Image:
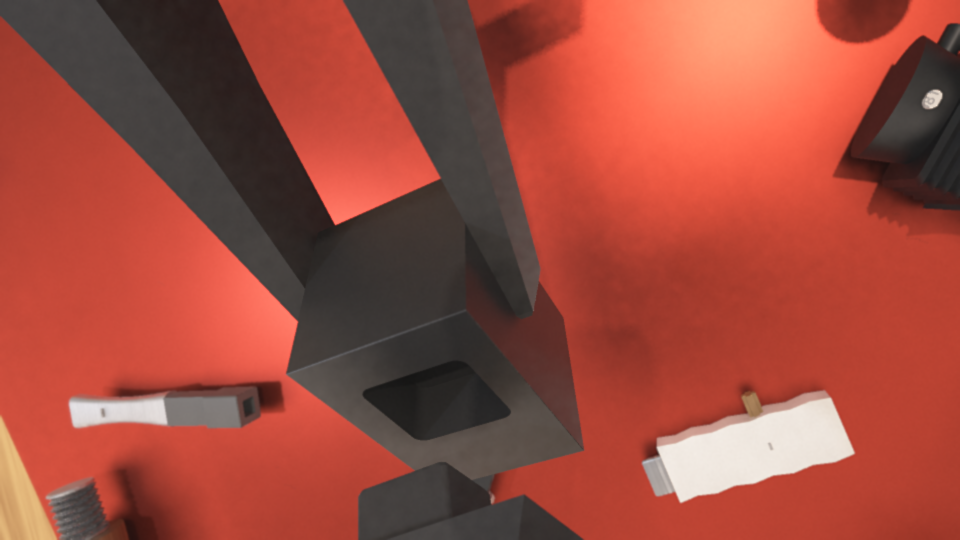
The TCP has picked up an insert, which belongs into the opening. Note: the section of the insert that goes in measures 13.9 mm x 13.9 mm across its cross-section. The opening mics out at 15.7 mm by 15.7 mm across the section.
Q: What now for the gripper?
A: Tilt the insert's tail end 6° left, pivoting on its tip. Move the insert 1.4 mm right and 10.8 mm to the near side. Then slide it straight in.
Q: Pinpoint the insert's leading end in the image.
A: (425, 491)
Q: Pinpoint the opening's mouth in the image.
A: (438, 403)
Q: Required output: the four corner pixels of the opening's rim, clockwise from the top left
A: (356, 392), (461, 357), (515, 415), (419, 442)
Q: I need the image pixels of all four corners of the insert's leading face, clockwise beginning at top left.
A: (358, 490), (443, 460), (488, 491), (410, 518)
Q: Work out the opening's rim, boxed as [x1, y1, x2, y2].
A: [356, 357, 515, 442]
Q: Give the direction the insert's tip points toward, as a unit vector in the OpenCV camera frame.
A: [-0.13, -0.73, 0.67]
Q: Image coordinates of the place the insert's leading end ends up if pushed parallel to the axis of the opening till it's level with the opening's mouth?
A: (427, 442)
